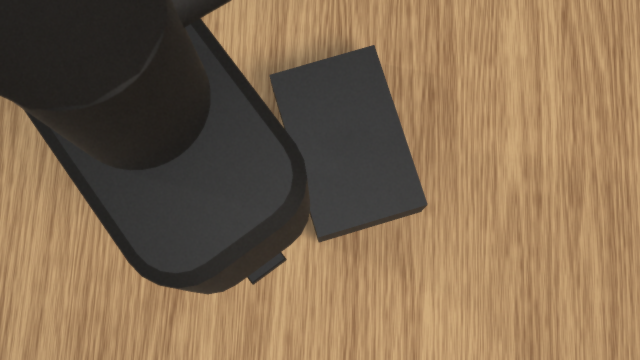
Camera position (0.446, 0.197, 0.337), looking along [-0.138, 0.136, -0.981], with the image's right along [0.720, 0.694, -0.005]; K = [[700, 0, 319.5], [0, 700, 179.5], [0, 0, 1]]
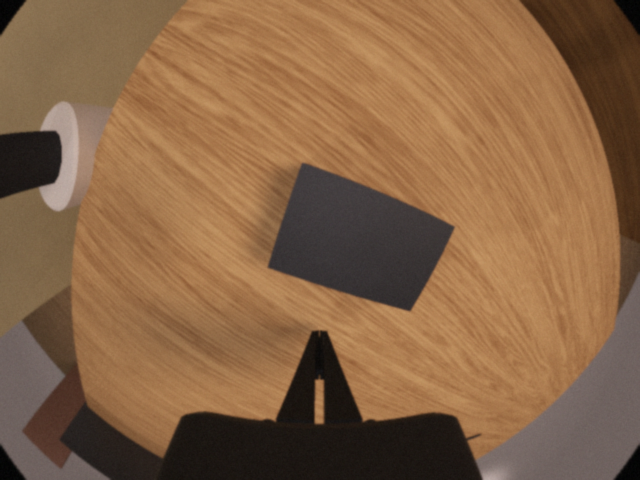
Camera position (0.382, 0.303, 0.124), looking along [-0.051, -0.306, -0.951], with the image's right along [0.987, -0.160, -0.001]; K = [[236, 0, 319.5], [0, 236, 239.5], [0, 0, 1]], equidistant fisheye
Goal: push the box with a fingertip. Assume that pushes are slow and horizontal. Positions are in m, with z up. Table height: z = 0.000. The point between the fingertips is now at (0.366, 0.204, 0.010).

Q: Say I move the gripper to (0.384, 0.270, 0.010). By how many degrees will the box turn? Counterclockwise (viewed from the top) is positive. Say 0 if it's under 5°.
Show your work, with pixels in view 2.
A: The push goes from (319, 334) to (334, 230).
In view 2, it goes mostly up.
The center of mass is at (361, 239).
The push's line passes left of the center of mass.
Pushing up, left of the center of mass, turns it clockwise.
Answer: -27
